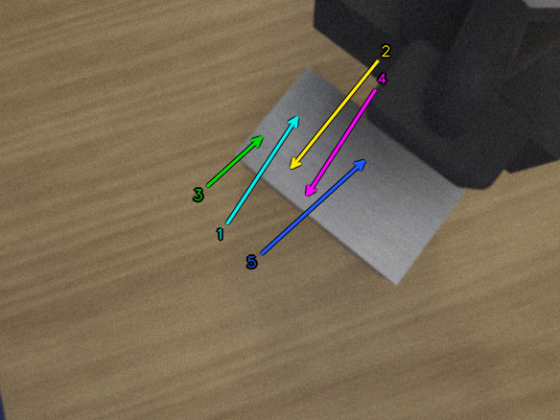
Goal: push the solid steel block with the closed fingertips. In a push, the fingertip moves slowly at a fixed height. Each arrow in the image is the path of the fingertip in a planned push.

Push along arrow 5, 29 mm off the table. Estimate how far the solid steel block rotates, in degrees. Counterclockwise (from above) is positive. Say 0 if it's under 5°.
0
